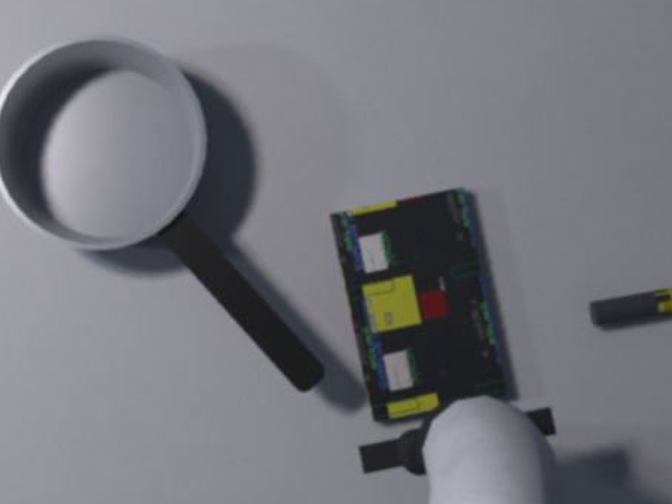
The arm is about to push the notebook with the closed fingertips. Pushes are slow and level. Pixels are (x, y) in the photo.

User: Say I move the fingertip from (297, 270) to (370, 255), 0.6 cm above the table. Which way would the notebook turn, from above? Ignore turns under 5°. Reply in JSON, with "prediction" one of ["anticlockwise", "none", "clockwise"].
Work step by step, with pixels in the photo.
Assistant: In the photo, it goes mostly right.
The center of mass is at (417, 303).
The push's line passes above the center of mass.
Pushing right, above the center of mass, turns it clockwise.
Answer: {"prediction": "clockwise"}
